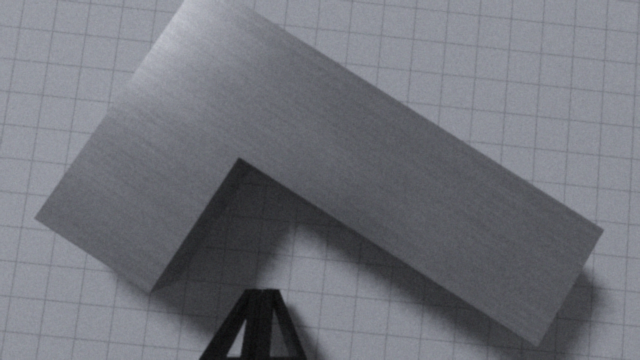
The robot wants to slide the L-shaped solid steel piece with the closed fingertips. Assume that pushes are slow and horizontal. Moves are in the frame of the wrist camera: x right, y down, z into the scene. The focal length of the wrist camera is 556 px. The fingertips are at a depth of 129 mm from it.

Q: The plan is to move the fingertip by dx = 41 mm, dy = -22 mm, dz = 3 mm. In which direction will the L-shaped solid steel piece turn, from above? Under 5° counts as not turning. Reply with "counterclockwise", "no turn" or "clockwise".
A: counterclockwise
